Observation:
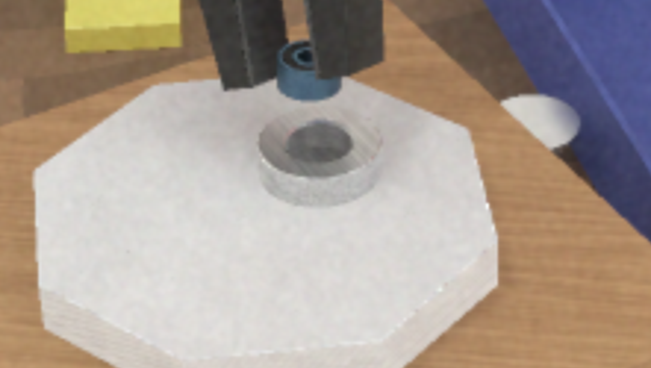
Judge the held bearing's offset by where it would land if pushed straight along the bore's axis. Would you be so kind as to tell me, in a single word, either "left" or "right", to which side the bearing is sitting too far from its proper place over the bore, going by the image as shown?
left

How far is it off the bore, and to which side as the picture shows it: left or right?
2.0 mm to the left

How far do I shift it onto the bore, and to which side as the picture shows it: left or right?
2.0 mm to the right

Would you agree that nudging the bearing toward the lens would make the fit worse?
No

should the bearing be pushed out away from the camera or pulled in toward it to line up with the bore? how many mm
pulled in toward the camera, 6.1 mm

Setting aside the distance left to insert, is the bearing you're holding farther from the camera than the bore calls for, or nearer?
Farther
